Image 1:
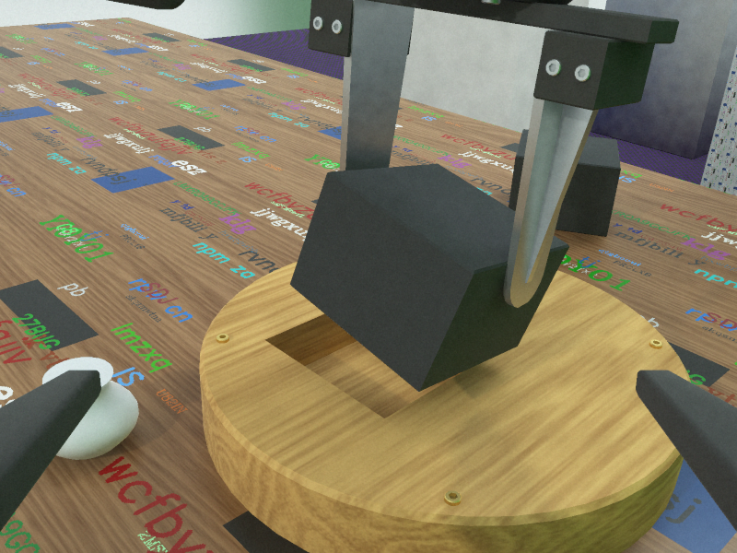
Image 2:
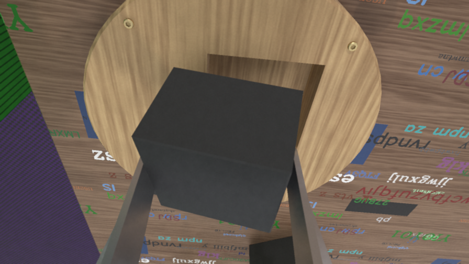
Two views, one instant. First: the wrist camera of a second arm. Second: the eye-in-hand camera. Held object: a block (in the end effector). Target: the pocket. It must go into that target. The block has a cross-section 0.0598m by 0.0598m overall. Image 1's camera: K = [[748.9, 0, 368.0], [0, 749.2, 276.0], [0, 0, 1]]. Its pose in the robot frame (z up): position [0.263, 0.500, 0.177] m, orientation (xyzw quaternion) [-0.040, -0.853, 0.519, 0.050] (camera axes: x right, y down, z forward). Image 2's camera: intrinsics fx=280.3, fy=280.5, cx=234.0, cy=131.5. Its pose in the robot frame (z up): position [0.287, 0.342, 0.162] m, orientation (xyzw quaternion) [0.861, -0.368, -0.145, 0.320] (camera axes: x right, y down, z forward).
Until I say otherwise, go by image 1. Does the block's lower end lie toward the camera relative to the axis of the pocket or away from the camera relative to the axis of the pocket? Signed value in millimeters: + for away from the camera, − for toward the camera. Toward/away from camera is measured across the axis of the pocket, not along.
-11.9
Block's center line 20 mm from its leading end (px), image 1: (427, 269)
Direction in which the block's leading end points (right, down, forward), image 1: [-0.32, 0.83, 0.45]
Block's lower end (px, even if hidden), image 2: (235, 121)

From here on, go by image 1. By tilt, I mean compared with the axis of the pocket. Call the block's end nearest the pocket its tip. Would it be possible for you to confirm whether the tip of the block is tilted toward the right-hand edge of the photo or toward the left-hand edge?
It is tilted toward the left-hand edge.

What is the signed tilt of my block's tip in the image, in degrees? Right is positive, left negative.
-16°
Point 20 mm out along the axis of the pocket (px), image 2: (259, 129)
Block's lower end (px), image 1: (406, 317)
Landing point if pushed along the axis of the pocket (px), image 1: (402, 364)
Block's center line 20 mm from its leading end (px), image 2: (225, 150)
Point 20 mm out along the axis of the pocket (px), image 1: (385, 297)
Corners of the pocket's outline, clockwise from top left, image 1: (264, 339), (381, 288), (500, 349), (384, 418)
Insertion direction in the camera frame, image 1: [-0.04, 0.89, 0.46]
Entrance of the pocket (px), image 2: (257, 107)
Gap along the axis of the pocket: 19.2 mm
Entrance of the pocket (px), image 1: (382, 344)

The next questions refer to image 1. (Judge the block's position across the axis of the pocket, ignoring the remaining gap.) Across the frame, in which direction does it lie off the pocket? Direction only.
right

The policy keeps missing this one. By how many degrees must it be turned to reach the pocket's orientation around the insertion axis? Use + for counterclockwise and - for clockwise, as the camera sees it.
-3°

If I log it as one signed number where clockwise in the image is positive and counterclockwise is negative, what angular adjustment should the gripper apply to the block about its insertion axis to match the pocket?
3°
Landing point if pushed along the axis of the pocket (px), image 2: (235, 100)
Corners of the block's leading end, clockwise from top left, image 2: (175, 67), (301, 90), (281, 162), (188, 142)

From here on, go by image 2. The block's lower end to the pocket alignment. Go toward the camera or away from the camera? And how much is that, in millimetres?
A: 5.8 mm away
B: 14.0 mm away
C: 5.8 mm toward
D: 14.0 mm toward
A

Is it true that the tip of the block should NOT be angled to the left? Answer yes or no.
no
